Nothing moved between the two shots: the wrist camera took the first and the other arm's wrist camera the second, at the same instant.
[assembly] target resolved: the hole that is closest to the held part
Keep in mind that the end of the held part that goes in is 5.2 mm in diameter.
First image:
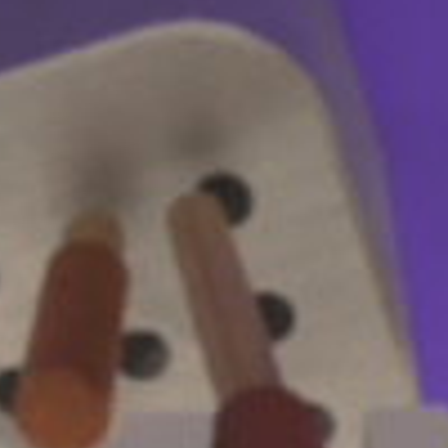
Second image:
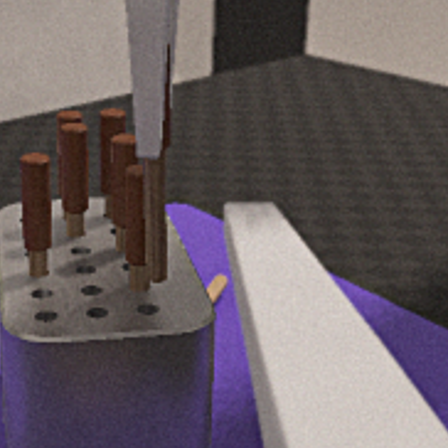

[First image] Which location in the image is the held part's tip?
[195, 219]
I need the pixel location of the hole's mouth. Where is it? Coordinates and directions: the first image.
[222, 201]
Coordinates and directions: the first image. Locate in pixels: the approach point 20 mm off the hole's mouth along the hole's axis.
[218, 299]
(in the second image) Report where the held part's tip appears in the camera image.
[156, 276]
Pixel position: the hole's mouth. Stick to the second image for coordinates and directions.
[148, 309]
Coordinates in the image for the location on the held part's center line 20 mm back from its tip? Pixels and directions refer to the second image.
[155, 206]
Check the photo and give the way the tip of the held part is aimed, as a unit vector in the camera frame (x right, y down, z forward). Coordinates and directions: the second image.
[0.03, 0.85, 0.52]
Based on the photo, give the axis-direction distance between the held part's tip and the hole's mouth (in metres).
0.0079
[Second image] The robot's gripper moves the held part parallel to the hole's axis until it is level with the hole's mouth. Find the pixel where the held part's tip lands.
[156, 305]
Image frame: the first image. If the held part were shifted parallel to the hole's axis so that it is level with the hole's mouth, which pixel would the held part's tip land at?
[197, 183]
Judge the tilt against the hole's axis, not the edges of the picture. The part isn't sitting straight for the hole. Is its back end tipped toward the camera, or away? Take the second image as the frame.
Toward
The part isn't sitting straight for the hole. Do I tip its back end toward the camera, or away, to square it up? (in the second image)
Away
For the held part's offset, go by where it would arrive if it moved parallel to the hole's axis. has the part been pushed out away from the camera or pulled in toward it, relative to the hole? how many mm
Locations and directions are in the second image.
pushed out away from the camera, 1.9 mm
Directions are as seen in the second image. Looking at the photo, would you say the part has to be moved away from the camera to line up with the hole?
No
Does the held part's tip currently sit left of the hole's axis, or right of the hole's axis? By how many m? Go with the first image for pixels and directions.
0.0023 m left
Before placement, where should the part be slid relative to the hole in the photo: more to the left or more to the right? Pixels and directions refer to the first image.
It should be slid more to the right.
